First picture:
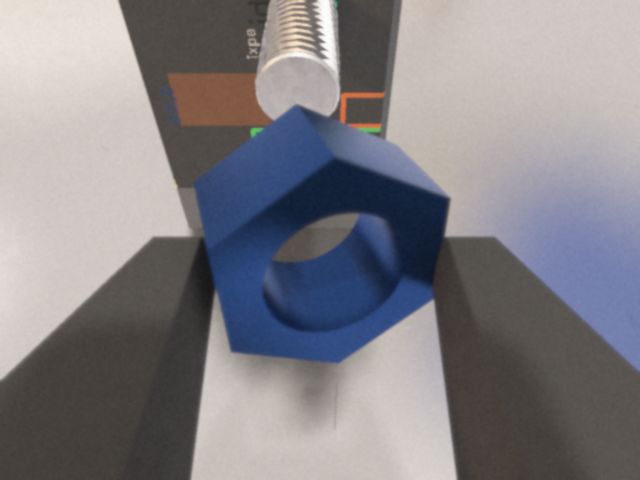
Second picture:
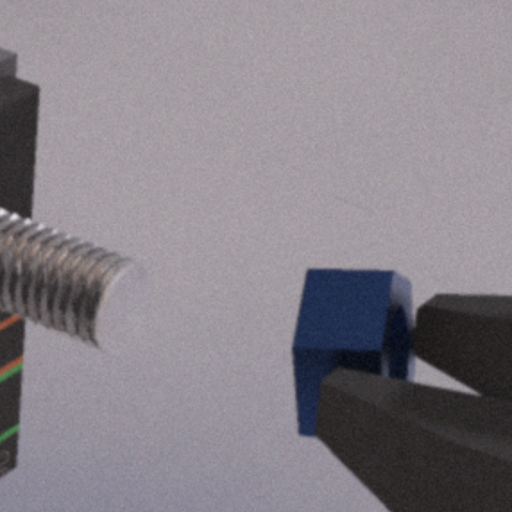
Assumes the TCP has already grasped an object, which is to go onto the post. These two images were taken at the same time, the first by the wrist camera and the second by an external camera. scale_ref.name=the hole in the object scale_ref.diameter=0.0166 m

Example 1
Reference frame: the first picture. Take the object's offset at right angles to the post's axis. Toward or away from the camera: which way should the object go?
Away from the camera
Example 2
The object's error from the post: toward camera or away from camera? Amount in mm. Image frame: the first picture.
Toward camera, 3.4 mm.
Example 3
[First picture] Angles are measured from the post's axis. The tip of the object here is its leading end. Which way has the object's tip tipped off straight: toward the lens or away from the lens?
Away from the lens, by 13°.
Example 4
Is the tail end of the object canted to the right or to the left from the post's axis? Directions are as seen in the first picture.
right
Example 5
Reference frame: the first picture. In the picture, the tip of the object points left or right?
left
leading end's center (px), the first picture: (302, 211)
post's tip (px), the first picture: (297, 93)
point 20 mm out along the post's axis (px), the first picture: (292, 164)
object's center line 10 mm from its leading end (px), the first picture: (326, 258)
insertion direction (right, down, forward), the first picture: [0.01, -0.75, 0.66]
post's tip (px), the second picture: (126, 308)
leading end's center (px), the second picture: (313, 355)
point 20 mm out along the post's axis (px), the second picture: (230, 349)
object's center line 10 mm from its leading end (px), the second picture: (376, 357)
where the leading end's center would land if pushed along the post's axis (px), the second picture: (135, 286)
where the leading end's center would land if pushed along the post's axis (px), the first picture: (308, 77)
